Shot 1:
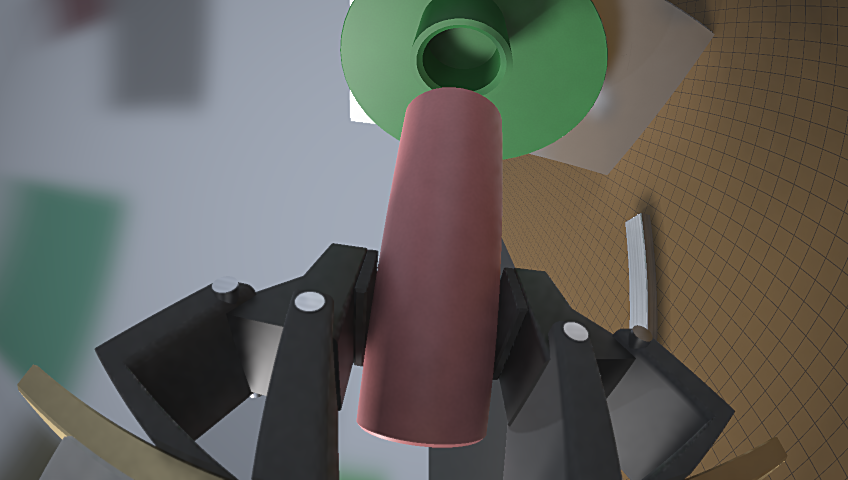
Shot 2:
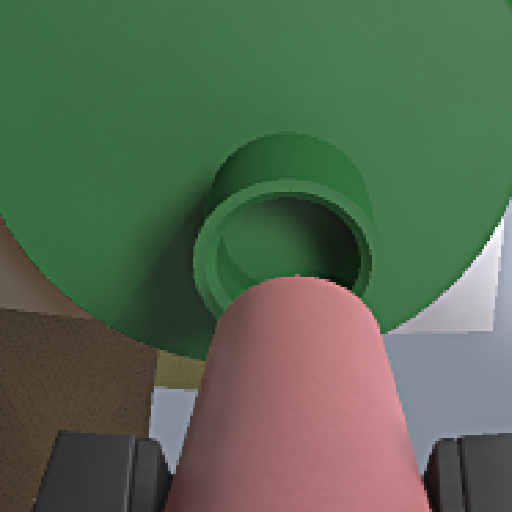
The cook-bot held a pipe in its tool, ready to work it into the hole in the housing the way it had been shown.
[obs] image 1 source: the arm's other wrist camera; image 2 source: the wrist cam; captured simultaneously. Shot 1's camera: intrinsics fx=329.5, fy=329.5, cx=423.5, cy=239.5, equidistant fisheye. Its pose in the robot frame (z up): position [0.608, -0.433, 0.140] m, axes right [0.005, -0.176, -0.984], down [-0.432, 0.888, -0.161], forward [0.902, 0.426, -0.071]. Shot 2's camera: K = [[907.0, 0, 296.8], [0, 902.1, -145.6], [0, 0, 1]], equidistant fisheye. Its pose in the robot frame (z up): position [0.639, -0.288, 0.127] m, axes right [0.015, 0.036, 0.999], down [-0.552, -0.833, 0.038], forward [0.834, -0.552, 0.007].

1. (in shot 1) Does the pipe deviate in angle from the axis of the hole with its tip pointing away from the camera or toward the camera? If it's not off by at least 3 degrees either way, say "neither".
Toward
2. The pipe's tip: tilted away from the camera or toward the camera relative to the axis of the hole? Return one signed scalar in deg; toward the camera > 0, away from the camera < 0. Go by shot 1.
9
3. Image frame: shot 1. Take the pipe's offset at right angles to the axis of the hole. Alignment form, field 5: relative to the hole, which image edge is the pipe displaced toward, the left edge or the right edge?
Left edge
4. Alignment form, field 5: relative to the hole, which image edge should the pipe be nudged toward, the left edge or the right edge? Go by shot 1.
Right edge
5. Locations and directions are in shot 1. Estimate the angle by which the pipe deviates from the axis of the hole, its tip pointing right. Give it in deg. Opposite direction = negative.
1
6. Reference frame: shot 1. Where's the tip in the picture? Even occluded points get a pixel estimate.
(453, 122)
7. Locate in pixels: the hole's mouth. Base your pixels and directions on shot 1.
(461, 64)
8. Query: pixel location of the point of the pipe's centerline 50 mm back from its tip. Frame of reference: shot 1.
(435, 301)
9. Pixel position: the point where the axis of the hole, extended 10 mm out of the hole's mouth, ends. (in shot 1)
(460, 78)
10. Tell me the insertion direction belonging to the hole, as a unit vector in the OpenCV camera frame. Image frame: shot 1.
[0.11, -0.87, 0.48]
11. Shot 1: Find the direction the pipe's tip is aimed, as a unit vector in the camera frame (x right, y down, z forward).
[0.11, -0.93, 0.34]
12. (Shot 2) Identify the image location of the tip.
(297, 354)
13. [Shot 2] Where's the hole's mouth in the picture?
(288, 266)
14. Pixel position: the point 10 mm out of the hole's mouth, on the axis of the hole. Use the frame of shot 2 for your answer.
(288, 287)
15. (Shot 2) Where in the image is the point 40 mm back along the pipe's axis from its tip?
(297, 465)
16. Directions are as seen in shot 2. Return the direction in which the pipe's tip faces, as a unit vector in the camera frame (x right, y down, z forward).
[0.00, 0.19, 0.98]
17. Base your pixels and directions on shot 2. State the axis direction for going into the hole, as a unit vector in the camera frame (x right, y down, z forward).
[-0.01, 0.04, 1.00]
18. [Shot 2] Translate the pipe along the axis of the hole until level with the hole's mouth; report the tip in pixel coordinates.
(295, 270)
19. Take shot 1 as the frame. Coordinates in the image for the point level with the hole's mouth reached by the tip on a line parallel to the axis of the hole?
(457, 62)
